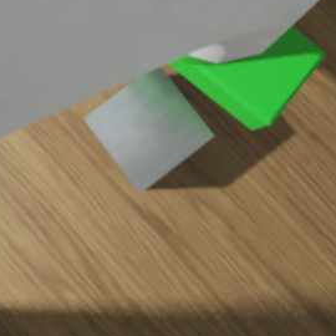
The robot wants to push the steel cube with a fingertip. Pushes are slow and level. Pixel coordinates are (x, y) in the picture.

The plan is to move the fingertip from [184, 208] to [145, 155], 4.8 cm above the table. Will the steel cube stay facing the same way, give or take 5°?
No.
